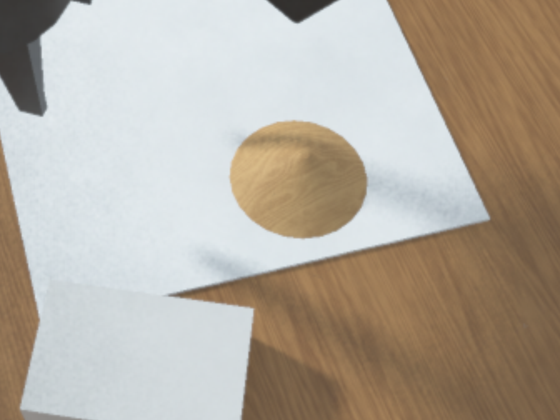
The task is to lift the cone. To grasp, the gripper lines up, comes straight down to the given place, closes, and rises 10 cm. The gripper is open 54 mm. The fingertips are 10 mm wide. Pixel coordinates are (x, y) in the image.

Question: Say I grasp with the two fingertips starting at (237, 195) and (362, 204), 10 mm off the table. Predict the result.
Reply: It slips out as the fingers close.
